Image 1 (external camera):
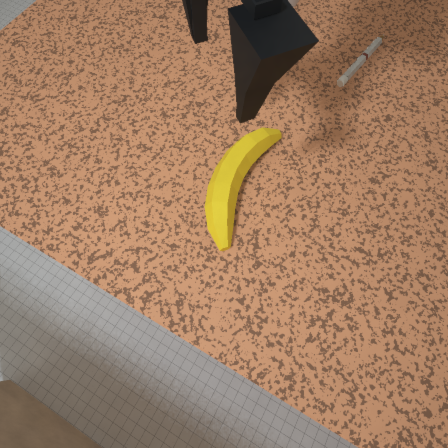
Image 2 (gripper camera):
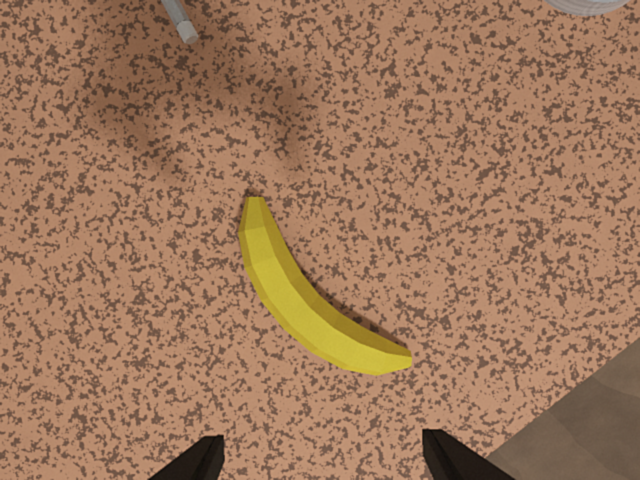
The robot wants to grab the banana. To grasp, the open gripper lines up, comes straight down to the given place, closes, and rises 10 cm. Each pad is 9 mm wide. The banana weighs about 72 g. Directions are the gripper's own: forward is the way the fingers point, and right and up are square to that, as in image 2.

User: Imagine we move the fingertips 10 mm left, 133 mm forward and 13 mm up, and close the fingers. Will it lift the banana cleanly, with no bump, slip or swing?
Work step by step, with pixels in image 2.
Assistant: Open fingertips: (255, 314) and (353, 311)
Their height above the table: 17 mm
Way in: clear.
The fingers overlap it by 10 mm from their tips.
They meet a corner or a slope.
That's too steep for friction to hold.
Answer: No

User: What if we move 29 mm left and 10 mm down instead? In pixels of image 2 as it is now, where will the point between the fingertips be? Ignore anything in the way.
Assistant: (233, 477)

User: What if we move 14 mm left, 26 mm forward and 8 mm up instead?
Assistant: (284, 387)

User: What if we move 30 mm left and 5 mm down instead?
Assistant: (228, 464)

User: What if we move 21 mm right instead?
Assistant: (388, 442)
